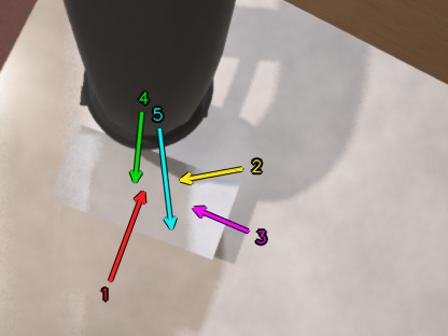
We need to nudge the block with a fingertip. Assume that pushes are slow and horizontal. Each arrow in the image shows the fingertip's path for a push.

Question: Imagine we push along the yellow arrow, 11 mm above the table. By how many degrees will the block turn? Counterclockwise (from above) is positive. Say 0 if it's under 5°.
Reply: -14
